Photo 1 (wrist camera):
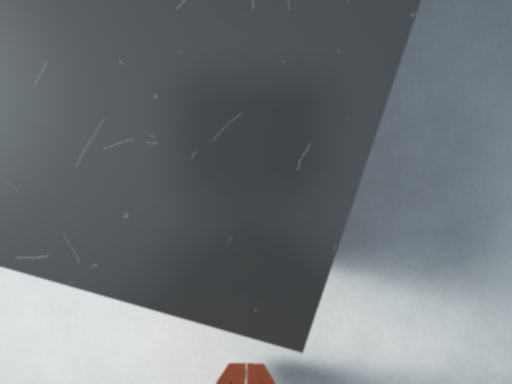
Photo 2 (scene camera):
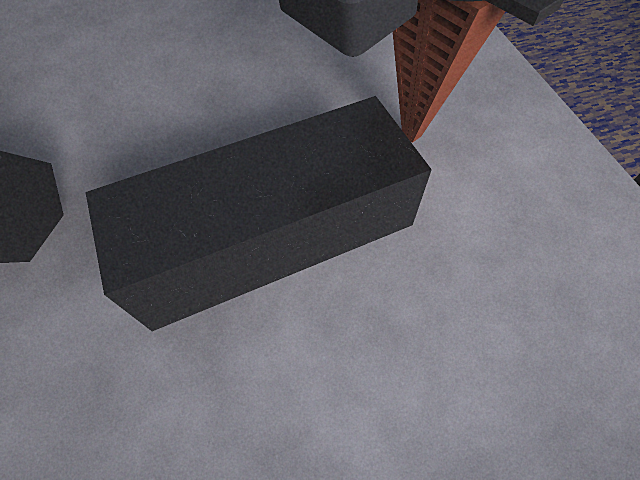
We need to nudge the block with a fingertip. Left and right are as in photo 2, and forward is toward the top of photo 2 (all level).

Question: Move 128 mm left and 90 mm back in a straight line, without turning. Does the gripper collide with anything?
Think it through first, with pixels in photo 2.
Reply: Path of the gripper's tip: [411, 135] to [208, 253]
Height above the table: 7 mm to 7 mm
After 24 mm, a finger hits the block at [374, 96].
Answer: Yes.
